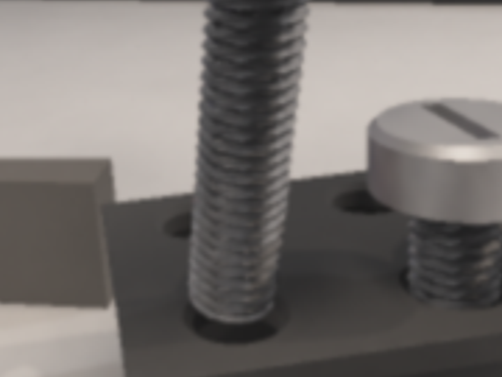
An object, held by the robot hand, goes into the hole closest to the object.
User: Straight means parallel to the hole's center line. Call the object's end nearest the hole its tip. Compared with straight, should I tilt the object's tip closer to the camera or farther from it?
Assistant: Closer to the camera.

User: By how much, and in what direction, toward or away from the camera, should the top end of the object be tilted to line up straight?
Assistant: 9° away from the camera

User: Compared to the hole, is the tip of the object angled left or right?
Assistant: Left.

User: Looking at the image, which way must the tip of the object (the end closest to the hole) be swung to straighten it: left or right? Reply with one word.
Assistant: right
